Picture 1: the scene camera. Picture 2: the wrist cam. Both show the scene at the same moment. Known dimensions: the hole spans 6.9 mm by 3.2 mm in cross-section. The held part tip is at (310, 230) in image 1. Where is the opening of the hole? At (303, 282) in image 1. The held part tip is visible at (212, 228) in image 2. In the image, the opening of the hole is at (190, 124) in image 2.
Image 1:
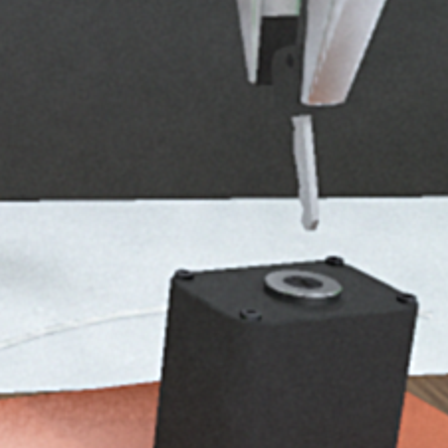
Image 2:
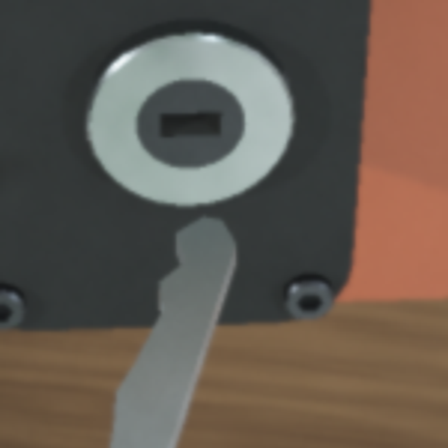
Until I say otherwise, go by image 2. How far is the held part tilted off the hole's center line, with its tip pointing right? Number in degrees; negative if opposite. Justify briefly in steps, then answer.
Tip at (212, 228)
20 mm back along its center line: (159, 376)
If it were straight, that would be at (226, 375)
The difference has a component of 67.3 px left
At about 11.01 px/mm, that's 67.3 / 11.01 = 6.1 mm
Its tail end leans asin(6.1 / 20) = 18° that way, so its tip points right
So: 18
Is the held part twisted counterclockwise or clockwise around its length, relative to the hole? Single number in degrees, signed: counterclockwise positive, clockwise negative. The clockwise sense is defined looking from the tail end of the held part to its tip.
-1
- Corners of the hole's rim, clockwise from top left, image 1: (292, 279), (300, 278), (314, 285), (305, 286)
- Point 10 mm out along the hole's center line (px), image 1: (307, 250)
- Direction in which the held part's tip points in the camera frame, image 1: [0.10, 0.99, 0.11]
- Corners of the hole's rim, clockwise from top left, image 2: (159, 113), (221, 111), (221, 135), (159, 136)
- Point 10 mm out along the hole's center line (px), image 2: (195, 181)
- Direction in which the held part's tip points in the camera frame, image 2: [0.25, -0.45, 0.86]
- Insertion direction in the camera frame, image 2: [-0.06, -0.43, 0.90]
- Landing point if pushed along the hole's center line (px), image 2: (203, 129)
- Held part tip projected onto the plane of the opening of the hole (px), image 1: (303, 284)
